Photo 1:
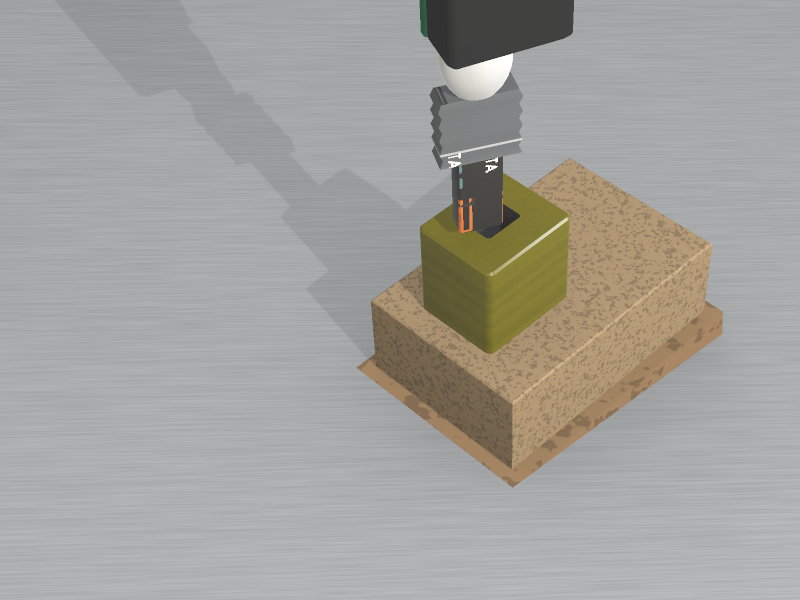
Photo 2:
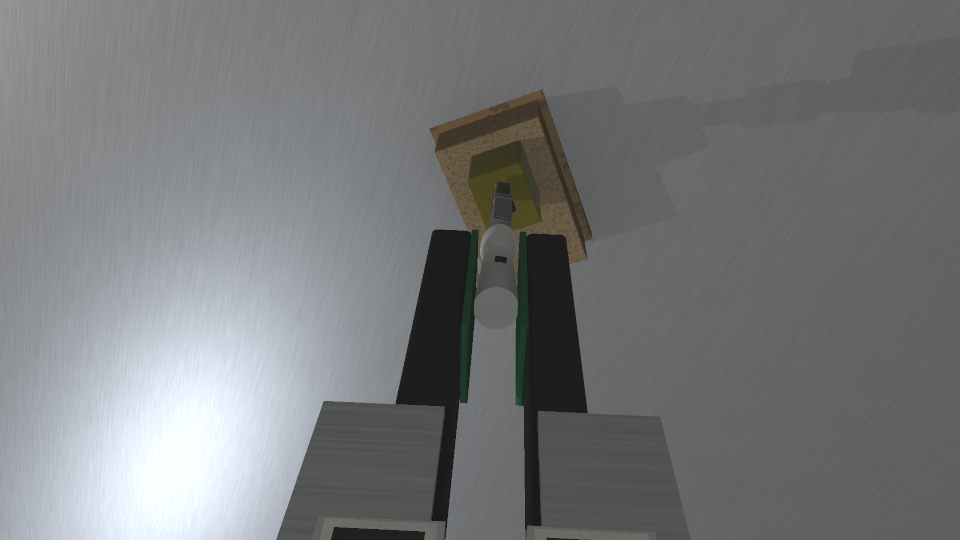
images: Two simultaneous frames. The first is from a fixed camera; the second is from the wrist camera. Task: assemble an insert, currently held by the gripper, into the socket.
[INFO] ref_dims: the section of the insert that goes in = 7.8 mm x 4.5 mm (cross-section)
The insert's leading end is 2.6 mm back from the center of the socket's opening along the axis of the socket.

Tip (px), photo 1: [477, 220]
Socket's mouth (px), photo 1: [494, 220]
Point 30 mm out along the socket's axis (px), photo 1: [494, 83]
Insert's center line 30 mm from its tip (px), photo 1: [476, 81]
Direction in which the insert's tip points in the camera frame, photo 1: [0.04, 0.69, 0.72]
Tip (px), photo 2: [501, 193]
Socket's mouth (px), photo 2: [504, 201]
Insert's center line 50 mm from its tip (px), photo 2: [497, 277]
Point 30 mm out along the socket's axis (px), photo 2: [503, 247]
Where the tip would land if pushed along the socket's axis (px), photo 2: [501, 190]
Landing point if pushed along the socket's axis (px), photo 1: [478, 231]

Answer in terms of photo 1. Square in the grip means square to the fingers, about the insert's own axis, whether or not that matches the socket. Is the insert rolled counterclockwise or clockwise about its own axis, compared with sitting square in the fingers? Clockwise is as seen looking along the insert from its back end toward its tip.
Clockwise

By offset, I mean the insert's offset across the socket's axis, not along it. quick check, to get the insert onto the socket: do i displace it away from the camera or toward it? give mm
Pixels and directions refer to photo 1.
away from the camera, 2.6 mm

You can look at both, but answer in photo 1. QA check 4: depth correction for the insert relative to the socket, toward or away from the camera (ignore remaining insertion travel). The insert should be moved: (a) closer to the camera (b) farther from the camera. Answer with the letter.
b

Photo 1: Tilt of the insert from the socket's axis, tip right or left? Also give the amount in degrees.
0°

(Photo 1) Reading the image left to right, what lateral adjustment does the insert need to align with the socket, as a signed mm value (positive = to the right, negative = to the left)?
+2.9 mm

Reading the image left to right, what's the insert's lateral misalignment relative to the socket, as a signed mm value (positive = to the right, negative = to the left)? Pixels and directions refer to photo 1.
-2.9 mm

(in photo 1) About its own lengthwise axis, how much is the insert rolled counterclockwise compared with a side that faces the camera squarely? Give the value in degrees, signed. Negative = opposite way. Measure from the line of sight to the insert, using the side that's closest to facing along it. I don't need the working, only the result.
+17

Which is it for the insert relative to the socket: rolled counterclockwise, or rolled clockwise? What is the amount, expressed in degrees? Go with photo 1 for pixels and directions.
Clockwise, 29°

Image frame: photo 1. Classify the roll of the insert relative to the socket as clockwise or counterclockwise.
Clockwise
